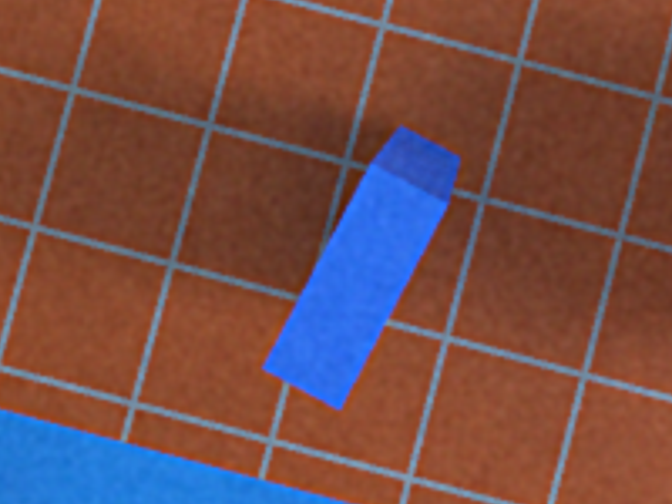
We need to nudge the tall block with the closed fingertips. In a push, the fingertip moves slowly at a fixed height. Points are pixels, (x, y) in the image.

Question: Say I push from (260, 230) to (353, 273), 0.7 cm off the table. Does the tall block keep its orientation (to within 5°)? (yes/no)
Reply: no
